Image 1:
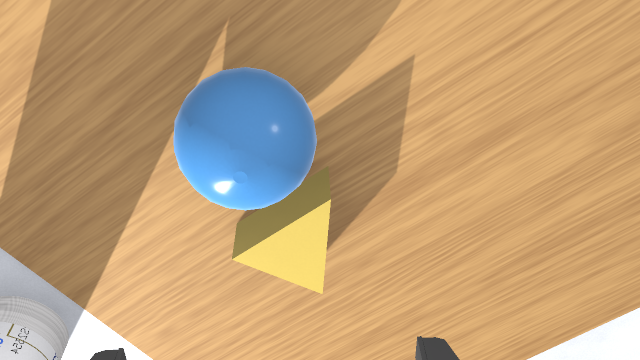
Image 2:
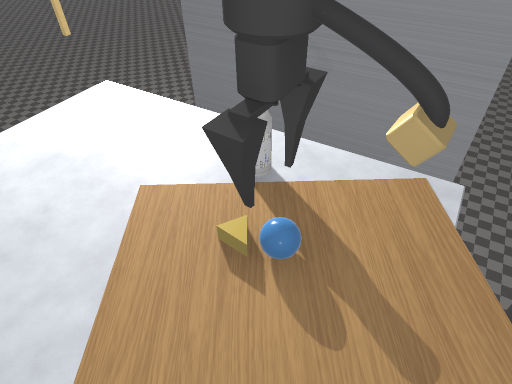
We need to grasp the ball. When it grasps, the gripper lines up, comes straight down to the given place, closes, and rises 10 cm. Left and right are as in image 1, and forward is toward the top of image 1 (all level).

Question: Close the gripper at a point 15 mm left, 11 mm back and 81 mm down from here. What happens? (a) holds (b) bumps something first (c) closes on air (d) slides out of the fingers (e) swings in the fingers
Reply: d
